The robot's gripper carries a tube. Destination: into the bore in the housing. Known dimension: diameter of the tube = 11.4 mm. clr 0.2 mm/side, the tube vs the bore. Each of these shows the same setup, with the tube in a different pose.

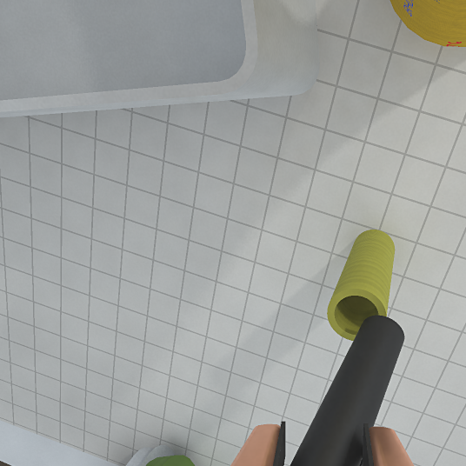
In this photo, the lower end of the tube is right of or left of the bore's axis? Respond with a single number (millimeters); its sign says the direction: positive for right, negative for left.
7.4
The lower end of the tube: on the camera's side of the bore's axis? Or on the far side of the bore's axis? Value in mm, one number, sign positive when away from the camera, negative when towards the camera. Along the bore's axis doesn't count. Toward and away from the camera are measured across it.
1.4
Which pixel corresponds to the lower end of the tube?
(382, 333)
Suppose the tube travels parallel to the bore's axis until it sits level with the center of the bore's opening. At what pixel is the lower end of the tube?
(383, 326)

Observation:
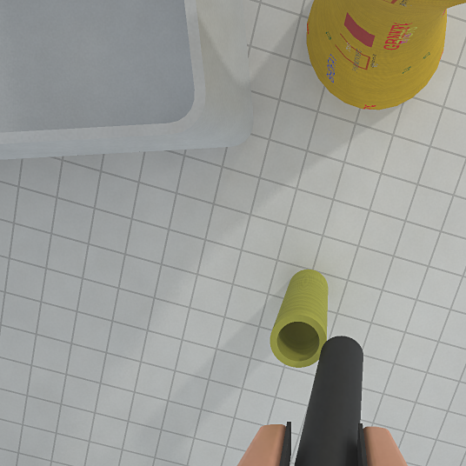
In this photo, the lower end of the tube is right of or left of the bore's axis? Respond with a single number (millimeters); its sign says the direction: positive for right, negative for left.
12.0
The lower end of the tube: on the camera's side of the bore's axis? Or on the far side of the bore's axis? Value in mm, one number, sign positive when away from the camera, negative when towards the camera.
0.8
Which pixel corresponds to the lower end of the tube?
(341, 354)
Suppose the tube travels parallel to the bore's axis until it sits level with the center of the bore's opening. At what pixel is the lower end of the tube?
(341, 347)

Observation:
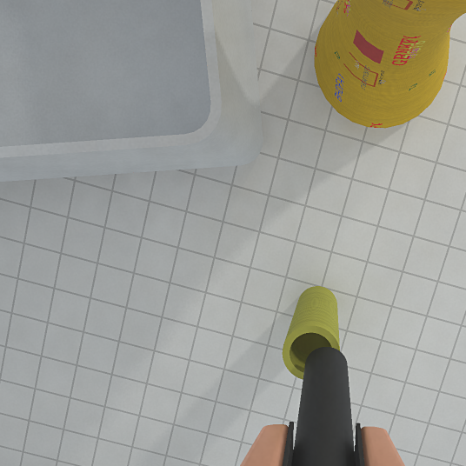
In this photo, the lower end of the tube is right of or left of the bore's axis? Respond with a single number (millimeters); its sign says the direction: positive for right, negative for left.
4.3
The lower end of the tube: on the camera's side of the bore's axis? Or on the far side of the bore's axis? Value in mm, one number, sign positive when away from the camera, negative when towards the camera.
2.4
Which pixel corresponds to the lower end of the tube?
(326, 366)
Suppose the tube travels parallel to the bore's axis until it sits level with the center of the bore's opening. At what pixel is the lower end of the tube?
(326, 363)

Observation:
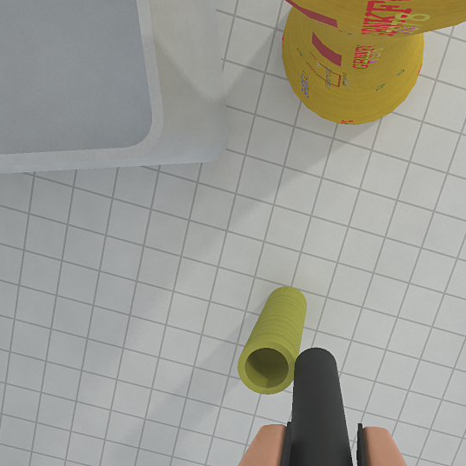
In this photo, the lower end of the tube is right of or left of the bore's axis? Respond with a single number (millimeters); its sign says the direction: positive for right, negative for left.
12.8
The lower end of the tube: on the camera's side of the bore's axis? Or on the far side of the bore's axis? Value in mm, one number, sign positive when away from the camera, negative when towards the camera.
-3.1
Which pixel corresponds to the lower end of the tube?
(315, 367)
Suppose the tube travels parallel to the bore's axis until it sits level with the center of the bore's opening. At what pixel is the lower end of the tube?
(315, 366)

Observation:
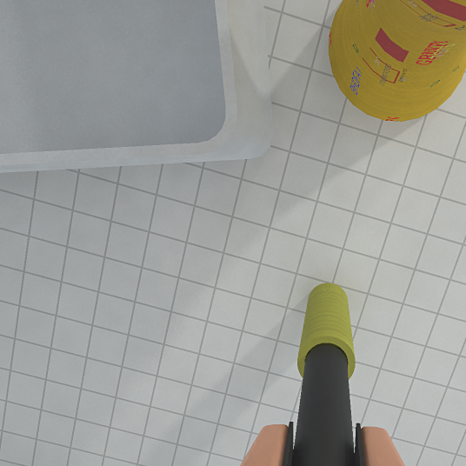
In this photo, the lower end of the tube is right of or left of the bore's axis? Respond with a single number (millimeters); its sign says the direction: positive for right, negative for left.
-0.1
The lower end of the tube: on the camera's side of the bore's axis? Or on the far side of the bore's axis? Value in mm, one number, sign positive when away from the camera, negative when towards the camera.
0.1
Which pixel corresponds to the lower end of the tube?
(326, 365)
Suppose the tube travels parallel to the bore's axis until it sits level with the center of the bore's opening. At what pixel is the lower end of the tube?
(326, 363)

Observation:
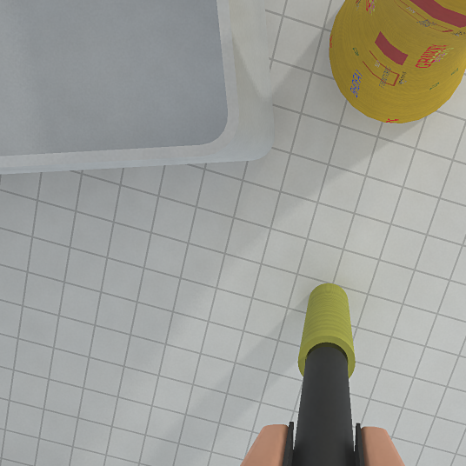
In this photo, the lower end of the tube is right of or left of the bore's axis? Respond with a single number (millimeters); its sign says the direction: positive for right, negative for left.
-0.1
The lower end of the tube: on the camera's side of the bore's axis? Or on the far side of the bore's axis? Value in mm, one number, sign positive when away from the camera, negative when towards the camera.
0.0
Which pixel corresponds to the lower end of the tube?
(326, 366)
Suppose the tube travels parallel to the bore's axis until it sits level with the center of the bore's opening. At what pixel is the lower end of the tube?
(326, 362)

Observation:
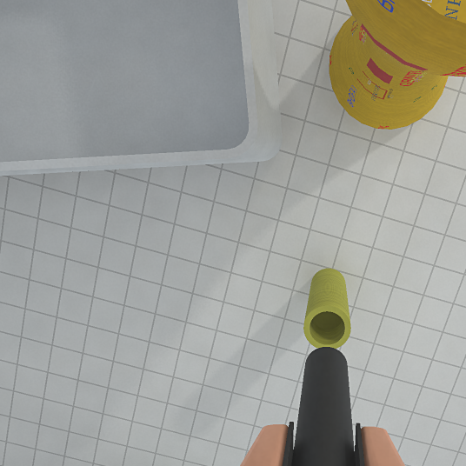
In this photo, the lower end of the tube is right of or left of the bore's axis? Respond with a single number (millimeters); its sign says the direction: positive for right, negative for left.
0.0
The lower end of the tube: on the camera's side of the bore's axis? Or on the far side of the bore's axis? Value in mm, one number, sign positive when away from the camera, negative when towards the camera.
0.0
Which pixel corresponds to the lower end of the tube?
(326, 366)
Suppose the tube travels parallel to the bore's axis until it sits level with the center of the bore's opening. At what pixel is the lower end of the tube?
(327, 328)

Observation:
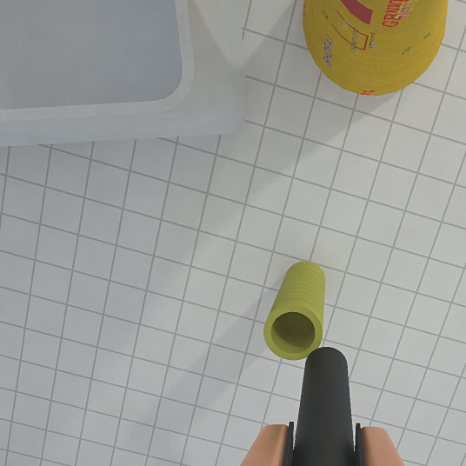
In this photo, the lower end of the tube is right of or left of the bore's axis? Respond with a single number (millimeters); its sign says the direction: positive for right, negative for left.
9.8
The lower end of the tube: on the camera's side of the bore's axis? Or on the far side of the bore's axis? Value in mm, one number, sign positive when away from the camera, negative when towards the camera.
8.0
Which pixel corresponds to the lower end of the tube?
(326, 366)
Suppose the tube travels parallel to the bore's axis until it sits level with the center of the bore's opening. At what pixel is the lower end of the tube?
(326, 364)
